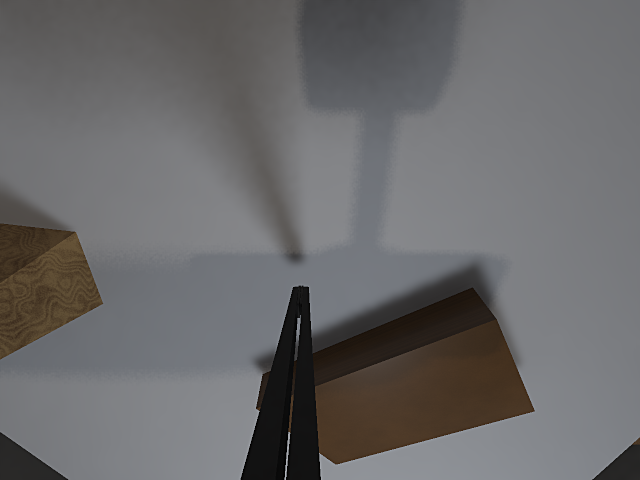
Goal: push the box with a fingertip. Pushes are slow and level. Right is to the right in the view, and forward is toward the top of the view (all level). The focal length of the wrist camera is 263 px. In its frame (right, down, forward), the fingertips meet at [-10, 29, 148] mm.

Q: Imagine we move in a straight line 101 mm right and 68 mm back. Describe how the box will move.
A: It slides, and turns clockwise by about 30° (seen from above).

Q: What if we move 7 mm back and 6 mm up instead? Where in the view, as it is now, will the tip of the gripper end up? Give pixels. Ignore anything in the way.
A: [301, 308]

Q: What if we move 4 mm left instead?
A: [293, 292]
